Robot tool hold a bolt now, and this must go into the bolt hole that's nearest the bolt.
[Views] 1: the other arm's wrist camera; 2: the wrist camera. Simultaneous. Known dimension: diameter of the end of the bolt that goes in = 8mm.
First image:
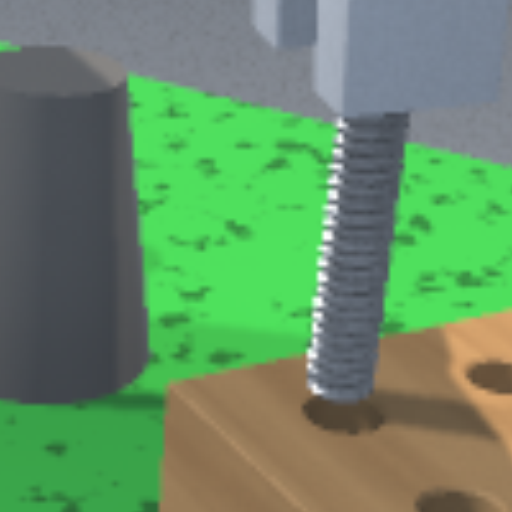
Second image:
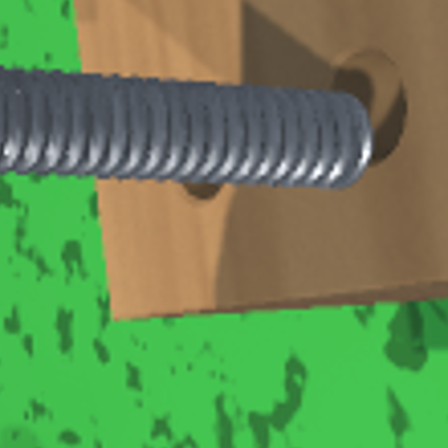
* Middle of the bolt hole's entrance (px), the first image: (345, 412)
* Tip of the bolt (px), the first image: (339, 385)
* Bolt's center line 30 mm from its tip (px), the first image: (369, 145)
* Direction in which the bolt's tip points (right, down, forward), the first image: [-0.09, 0.90, 0.43]
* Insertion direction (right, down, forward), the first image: [-0.07, 0.92, 0.37]
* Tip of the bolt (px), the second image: (340, 140)
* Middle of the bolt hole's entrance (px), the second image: (361, 105)
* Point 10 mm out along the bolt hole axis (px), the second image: (256, 106)
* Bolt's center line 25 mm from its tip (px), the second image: (63, 123)
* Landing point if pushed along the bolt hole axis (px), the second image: (361, 140)
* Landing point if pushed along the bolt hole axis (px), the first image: (337, 400)

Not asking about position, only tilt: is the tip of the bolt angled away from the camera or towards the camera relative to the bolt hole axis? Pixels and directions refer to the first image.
Away

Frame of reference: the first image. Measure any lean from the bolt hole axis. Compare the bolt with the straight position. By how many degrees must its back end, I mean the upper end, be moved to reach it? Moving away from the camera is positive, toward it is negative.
+3°

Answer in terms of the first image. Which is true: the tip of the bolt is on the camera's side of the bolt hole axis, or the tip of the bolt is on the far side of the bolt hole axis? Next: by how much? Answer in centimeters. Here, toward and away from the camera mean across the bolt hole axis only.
Far side, 0.25 cm

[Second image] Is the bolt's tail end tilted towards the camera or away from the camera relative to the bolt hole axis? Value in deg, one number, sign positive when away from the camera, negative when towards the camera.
0
